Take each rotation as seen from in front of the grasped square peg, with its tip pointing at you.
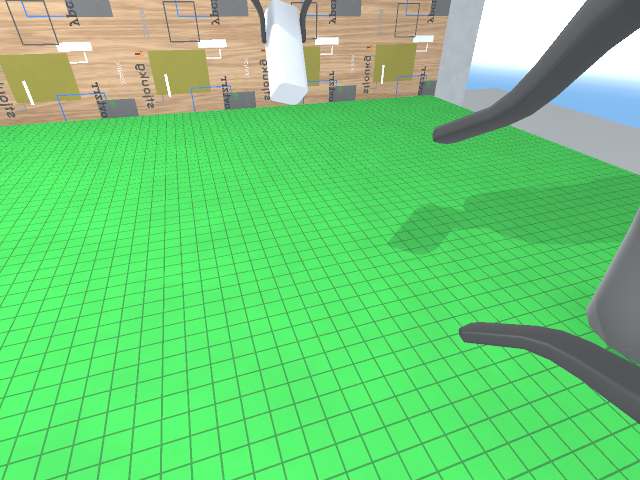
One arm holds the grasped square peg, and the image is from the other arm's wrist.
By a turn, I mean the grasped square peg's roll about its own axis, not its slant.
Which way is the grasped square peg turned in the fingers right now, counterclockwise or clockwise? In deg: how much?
clockwise, 22 degrees
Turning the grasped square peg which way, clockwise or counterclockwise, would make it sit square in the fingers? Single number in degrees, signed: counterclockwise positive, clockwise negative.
+22
